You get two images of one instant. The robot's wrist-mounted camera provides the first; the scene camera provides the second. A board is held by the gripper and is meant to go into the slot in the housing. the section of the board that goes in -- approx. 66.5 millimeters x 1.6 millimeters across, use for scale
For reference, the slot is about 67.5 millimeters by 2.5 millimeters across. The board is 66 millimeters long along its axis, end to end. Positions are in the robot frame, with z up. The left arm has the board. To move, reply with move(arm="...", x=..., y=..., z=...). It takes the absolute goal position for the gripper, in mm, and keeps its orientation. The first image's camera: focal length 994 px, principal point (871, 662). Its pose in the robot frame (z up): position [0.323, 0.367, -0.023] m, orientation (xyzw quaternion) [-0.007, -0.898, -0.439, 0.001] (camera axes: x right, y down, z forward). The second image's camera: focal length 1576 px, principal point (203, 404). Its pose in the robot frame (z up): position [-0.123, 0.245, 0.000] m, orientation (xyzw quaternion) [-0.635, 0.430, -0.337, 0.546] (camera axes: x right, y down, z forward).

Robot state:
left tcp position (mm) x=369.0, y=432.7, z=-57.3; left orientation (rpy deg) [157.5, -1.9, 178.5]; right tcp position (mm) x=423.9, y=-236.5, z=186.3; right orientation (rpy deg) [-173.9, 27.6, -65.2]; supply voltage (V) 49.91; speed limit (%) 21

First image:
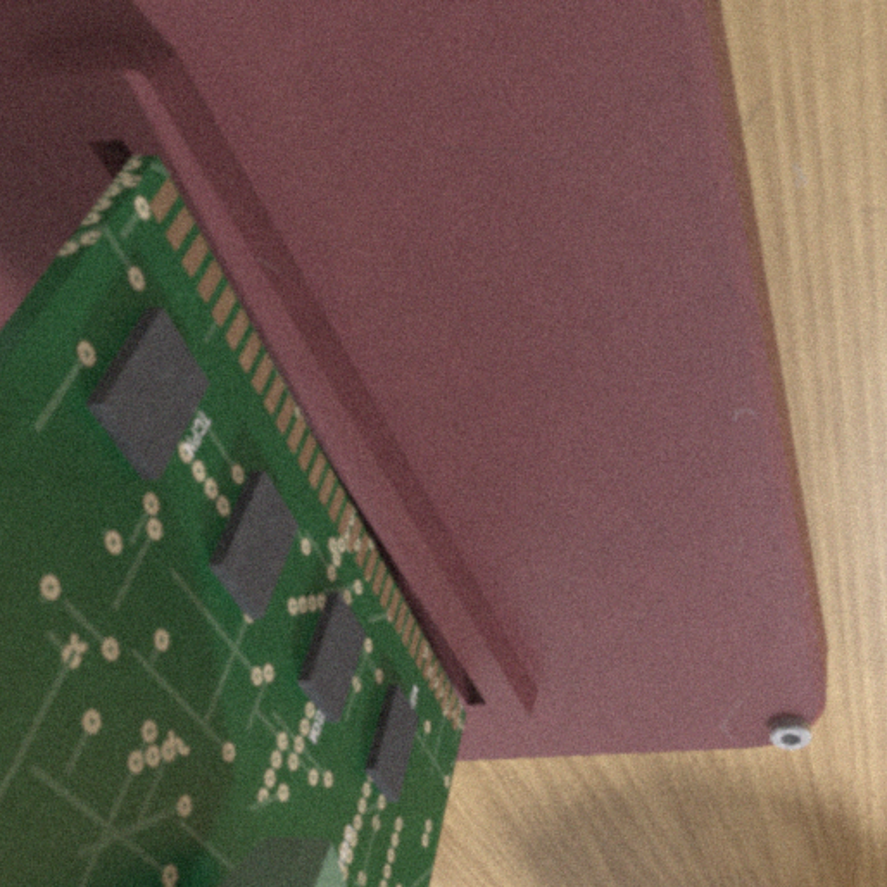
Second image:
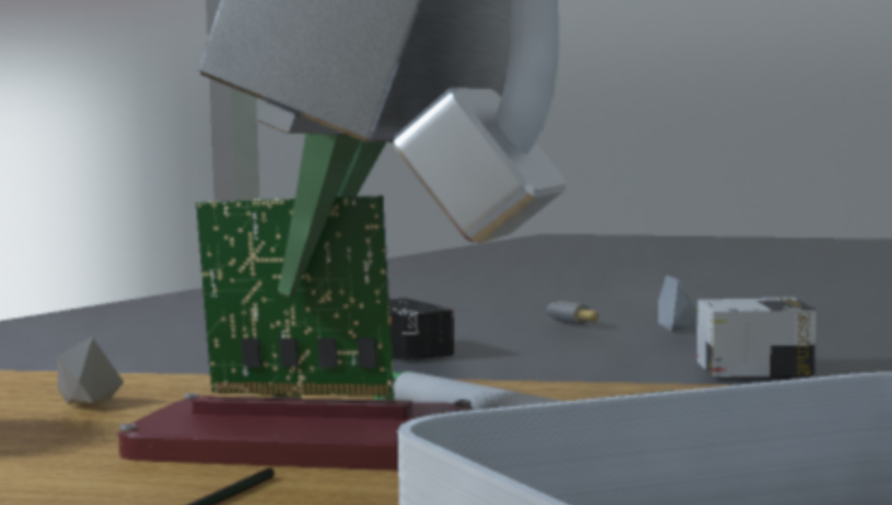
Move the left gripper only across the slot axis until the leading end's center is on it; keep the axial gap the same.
move(arm="left", x=370.6, y=433.5, z=-57.3)
